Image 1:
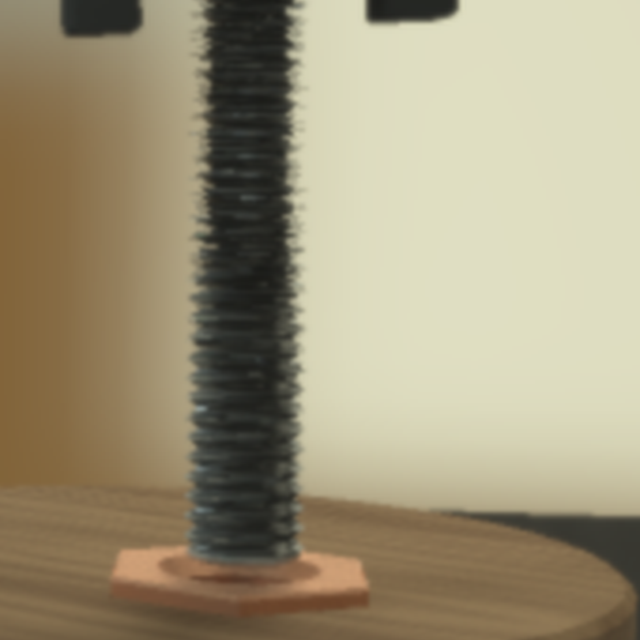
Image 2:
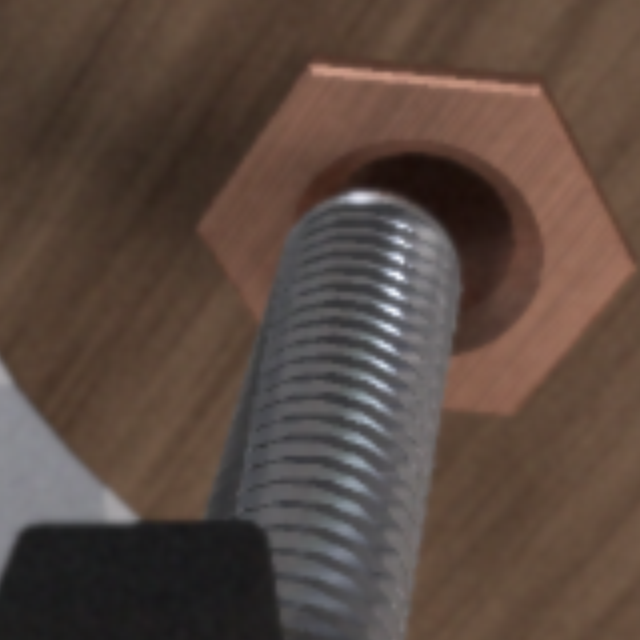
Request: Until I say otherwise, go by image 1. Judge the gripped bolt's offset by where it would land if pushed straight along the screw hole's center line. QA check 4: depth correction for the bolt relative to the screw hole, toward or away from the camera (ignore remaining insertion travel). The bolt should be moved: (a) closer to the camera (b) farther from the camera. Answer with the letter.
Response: b
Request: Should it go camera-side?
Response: No.
